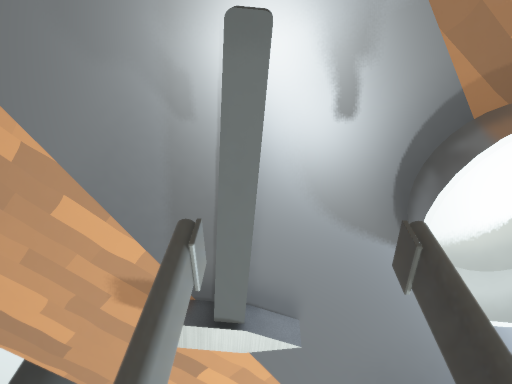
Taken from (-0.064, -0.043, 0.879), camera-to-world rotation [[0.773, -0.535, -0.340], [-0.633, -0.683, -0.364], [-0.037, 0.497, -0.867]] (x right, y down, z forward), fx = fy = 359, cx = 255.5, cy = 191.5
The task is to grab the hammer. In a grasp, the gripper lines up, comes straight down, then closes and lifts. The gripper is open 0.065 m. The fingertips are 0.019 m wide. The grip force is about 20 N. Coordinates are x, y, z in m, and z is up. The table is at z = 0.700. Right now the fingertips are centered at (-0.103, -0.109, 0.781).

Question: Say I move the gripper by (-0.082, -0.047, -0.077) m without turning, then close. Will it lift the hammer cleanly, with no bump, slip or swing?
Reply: Yes.

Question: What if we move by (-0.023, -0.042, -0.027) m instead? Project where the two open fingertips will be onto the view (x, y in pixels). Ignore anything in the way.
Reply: (239, 285) and (378, 287)

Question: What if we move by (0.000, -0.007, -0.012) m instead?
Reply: (222, 233) and (395, 235)

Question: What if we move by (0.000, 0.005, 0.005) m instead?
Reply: (191, 241) and (393, 244)

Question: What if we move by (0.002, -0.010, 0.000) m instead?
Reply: (229, 256) and (417, 258)

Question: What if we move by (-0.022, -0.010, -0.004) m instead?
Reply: (182, 279) and (352, 281)

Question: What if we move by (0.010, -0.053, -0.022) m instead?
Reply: (311, 276) and (462, 279)

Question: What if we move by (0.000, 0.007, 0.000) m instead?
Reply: (189, 227) and (385, 229)
